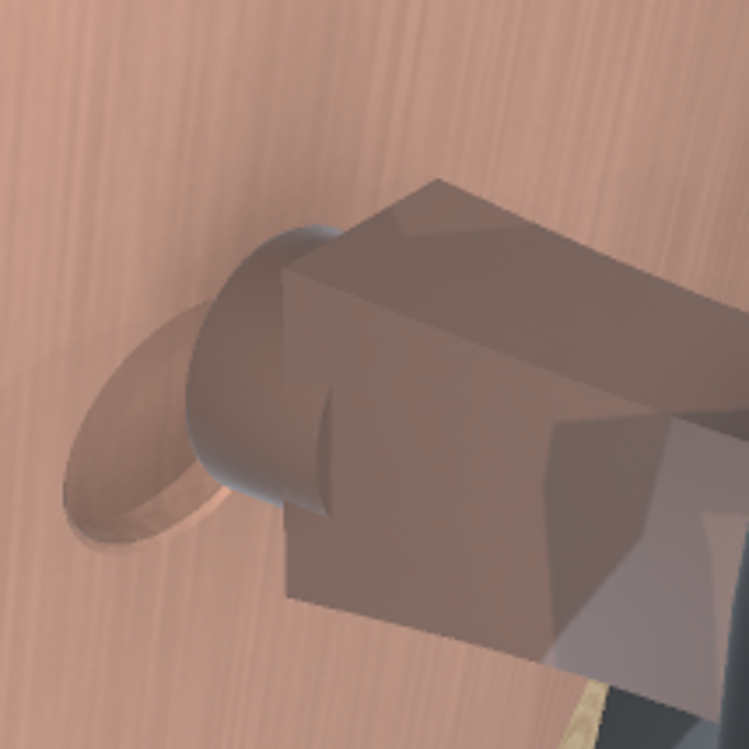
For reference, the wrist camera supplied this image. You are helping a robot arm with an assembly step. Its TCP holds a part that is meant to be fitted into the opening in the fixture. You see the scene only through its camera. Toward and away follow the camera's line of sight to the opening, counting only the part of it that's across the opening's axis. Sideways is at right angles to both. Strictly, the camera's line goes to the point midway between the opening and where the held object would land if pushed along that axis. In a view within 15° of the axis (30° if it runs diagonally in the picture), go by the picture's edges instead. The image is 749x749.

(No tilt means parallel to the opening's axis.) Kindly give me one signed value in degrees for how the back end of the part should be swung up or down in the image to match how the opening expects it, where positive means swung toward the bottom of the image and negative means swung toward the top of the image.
+12°

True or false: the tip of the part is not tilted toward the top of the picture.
True

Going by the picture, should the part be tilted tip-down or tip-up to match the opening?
tip-up

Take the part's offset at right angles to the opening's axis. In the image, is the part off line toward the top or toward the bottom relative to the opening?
Toward the top

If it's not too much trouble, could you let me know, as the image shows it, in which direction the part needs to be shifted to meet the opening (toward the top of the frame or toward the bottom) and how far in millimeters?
Toward the bottom of the frame, 6.2 mm
